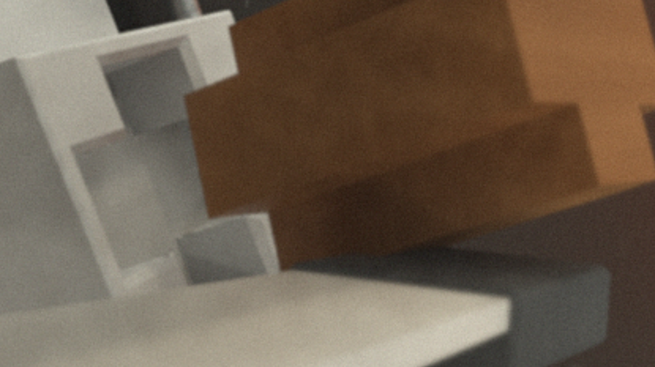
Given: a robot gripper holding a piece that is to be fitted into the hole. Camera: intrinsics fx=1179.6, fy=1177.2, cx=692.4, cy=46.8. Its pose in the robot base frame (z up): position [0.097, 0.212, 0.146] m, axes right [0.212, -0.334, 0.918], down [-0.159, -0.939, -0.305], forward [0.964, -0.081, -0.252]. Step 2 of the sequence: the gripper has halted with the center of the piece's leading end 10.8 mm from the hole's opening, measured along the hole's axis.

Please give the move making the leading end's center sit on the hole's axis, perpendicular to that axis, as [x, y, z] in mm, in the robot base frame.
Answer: [-2.3, 1.2, 0.0]
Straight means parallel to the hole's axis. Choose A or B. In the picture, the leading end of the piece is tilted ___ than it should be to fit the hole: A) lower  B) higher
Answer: A
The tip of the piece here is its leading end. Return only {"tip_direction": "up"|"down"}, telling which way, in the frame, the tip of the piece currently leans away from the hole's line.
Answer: {"tip_direction": "down"}
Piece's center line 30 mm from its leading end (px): [533, 64]
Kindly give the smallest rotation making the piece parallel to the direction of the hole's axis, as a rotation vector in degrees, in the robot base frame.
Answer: [2, 7, 0]
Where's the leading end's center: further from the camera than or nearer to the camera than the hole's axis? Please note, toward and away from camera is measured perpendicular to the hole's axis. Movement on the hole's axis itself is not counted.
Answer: Further
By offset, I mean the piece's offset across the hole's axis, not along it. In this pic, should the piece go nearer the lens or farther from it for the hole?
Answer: Nearer
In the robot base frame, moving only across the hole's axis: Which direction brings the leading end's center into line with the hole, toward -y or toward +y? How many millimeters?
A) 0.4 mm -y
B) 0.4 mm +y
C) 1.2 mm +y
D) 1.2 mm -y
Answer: C
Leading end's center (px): [297, 152]
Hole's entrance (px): [196, 176]
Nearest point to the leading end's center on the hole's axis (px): [281, 147]
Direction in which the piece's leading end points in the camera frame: [-0.88, 0.32, 0.36]
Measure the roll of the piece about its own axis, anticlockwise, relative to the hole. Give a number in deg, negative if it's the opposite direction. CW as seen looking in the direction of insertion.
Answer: -15
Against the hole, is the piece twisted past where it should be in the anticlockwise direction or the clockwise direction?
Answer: clockwise
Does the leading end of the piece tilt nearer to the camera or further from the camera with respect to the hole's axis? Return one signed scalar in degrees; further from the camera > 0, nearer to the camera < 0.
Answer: +7
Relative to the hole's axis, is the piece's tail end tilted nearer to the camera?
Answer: Yes
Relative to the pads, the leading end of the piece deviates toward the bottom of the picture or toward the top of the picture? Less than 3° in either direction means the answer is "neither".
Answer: Down
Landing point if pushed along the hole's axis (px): [214, 180]
